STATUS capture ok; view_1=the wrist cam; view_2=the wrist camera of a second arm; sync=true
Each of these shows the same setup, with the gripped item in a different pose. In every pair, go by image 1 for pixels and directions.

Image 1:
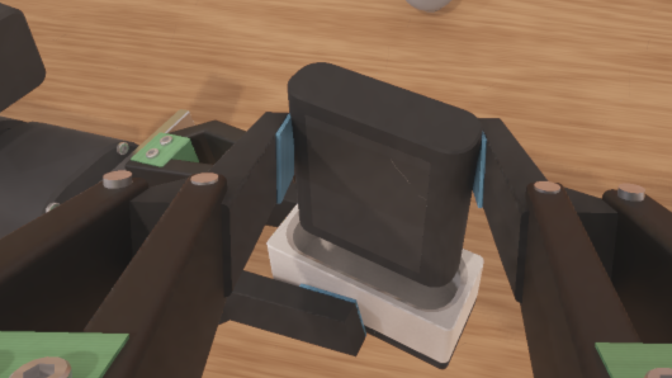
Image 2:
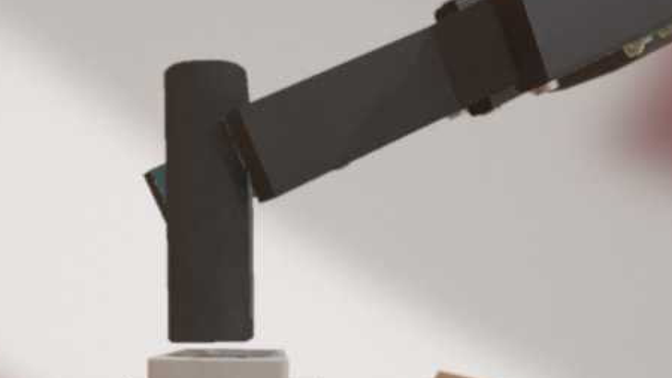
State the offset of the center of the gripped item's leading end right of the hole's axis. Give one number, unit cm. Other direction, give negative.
0.1

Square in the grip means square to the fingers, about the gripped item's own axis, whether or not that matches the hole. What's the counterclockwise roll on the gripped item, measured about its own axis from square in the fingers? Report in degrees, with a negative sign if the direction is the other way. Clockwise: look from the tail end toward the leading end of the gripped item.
-26.1

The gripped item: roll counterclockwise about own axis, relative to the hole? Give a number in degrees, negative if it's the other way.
-0.1

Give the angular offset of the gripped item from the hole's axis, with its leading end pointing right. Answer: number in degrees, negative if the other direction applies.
-0.7

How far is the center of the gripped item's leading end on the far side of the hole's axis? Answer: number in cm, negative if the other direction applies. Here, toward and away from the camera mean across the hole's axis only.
0.2
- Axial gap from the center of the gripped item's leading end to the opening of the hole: 0.3 cm

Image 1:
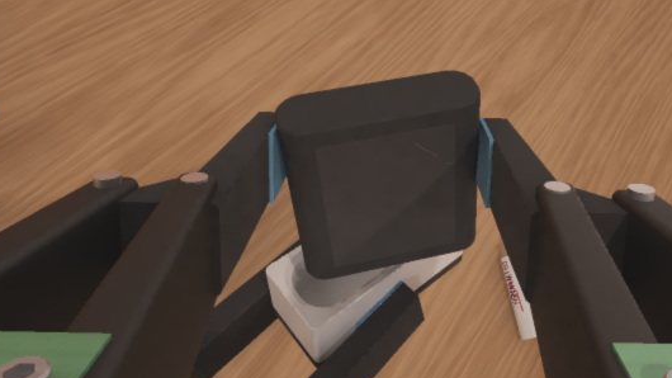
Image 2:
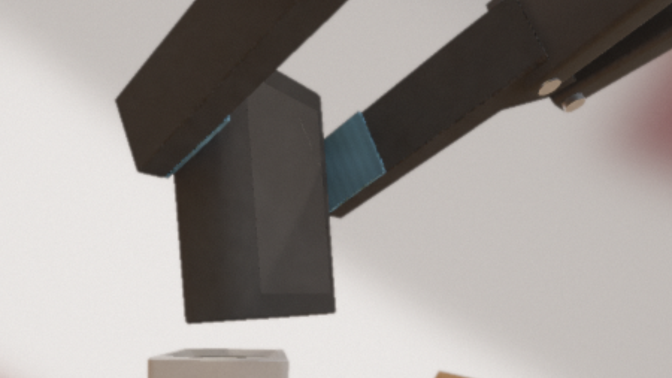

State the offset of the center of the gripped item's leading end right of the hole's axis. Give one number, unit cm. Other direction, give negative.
0.6

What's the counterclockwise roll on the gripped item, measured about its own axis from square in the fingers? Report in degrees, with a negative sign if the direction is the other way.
12.8

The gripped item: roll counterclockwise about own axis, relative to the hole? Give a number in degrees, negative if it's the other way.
-28.0

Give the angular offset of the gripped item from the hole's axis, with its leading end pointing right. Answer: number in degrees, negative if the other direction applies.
3.3

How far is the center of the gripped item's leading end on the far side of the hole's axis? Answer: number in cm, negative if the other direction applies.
-0.7
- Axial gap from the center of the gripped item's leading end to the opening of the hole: 0.8 cm

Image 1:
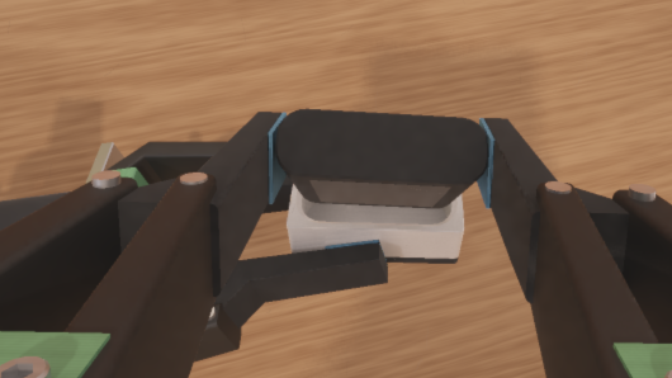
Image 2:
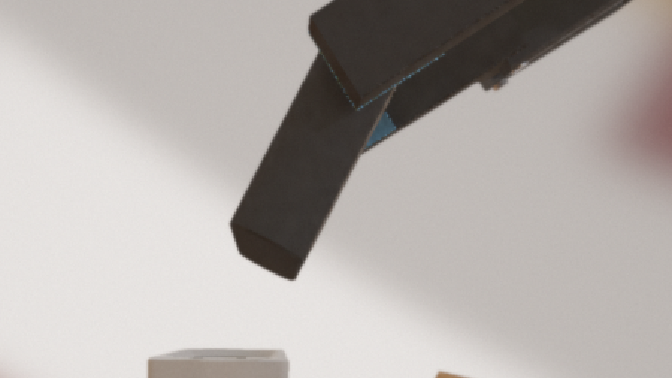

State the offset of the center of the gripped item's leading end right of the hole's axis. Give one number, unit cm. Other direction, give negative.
0.0

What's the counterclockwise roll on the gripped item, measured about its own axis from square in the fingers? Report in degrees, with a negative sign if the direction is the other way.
-1.1

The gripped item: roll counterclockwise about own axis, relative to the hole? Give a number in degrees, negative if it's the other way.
-0.5

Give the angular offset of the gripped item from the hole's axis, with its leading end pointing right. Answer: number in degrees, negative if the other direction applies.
-1.2

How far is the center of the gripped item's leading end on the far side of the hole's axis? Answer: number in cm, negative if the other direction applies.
-0.8
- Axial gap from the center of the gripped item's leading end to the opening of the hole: 2.1 cm
